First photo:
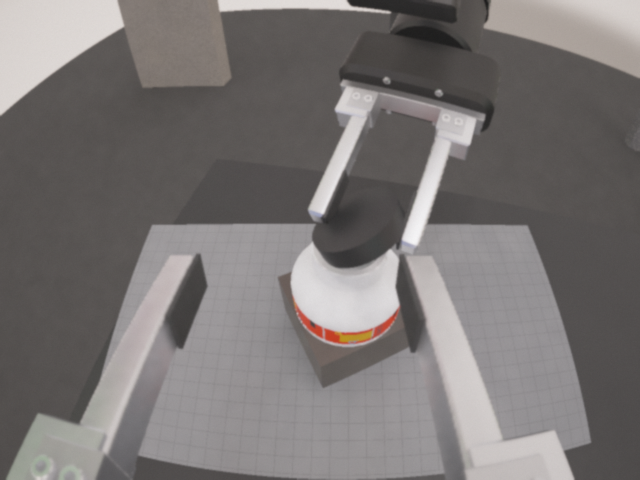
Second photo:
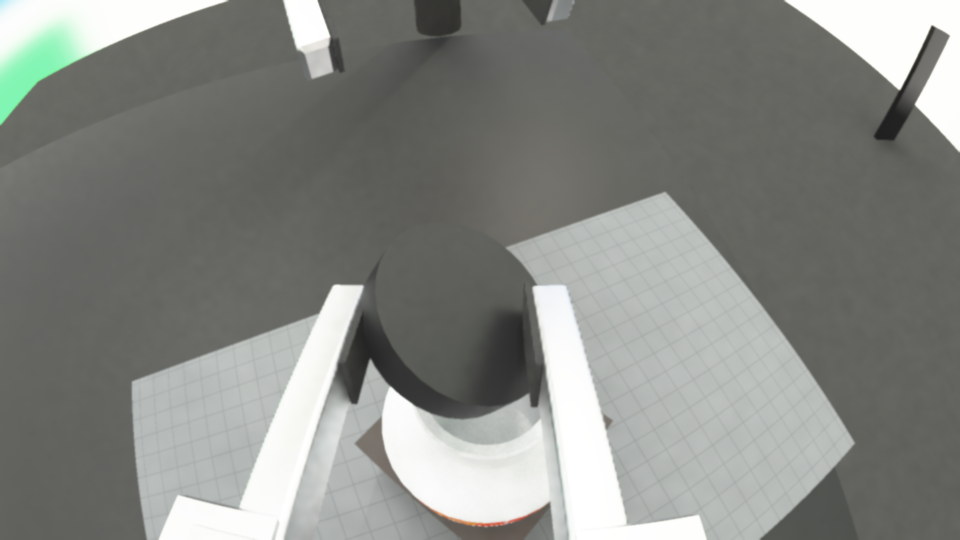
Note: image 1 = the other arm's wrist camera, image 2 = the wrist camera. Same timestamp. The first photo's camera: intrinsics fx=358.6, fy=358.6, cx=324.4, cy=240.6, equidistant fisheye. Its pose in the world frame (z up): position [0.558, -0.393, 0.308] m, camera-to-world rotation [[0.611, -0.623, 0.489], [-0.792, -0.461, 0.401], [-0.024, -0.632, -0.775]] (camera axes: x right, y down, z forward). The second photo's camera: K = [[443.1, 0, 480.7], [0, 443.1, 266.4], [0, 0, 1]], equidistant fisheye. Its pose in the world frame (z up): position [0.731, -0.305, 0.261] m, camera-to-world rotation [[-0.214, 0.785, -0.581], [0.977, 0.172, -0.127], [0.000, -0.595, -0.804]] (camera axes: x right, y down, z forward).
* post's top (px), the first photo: (349, 244)
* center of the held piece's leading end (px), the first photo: (363, 234)
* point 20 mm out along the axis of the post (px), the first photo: (350, 224)
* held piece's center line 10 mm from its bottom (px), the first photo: (355, 221)
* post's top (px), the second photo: (487, 383)
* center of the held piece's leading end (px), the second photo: (449, 327)
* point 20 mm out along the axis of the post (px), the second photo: (487, 357)
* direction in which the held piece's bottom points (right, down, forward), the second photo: [-0.52, 0.51, 0.69]
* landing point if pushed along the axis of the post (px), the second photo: (454, 361)
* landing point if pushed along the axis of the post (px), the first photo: (361, 258)
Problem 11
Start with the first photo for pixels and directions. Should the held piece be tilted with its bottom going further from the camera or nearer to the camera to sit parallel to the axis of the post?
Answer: further
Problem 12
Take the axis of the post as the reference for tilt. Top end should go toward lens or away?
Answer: toward
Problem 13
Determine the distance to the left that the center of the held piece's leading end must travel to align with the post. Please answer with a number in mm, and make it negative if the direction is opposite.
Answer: 7.7
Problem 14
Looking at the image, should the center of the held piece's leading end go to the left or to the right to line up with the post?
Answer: left
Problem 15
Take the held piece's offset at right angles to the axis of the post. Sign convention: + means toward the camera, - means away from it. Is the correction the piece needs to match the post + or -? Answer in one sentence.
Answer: The correction is -.
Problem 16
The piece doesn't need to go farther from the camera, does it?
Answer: Yes, it does.
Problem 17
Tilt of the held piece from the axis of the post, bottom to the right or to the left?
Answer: right
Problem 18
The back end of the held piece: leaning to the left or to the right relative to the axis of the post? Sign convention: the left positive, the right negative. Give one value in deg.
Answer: 29
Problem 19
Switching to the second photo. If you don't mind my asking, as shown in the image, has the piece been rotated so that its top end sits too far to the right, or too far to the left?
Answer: Its top end sits 31° too far to the right.
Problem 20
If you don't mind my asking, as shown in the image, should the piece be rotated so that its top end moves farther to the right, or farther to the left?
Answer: Its top end should move 31° farther to the left.
